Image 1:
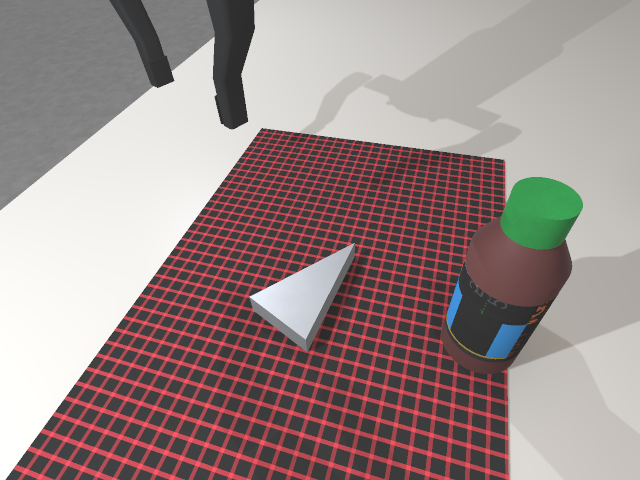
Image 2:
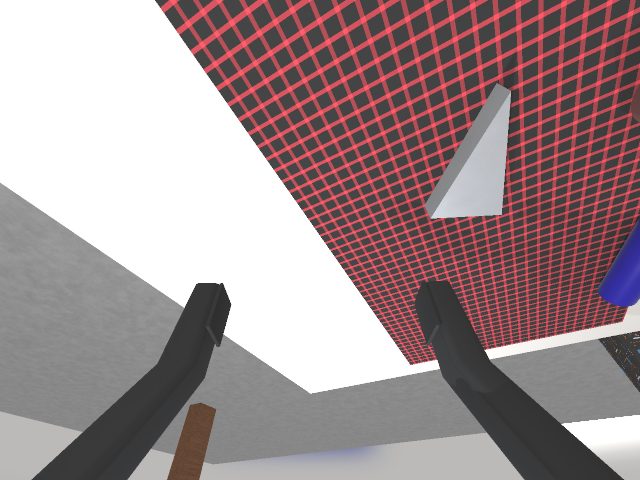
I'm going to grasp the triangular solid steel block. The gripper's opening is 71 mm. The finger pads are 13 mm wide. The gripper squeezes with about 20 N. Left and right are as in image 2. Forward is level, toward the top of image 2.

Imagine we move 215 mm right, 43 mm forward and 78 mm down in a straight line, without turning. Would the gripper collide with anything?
Yes
